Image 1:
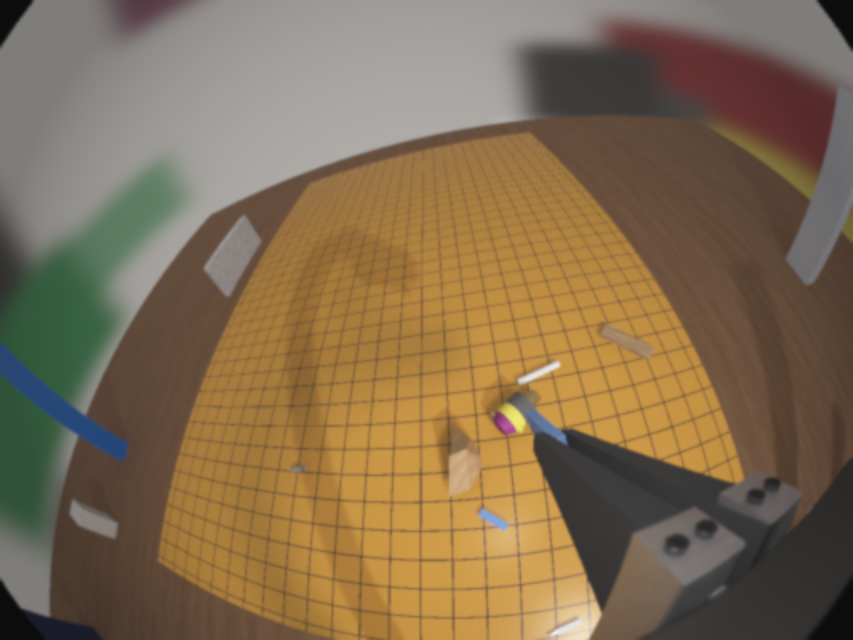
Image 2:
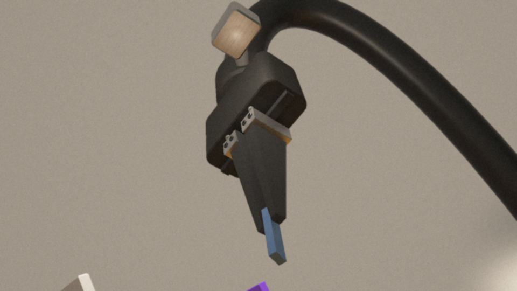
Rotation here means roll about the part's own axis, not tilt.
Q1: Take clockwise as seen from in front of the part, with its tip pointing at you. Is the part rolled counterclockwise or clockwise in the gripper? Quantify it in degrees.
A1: 18 degrees clockwise
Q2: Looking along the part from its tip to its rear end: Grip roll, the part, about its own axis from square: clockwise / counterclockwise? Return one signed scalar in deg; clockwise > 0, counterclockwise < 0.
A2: 18
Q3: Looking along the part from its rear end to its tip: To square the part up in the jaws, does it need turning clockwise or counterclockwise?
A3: clockwise
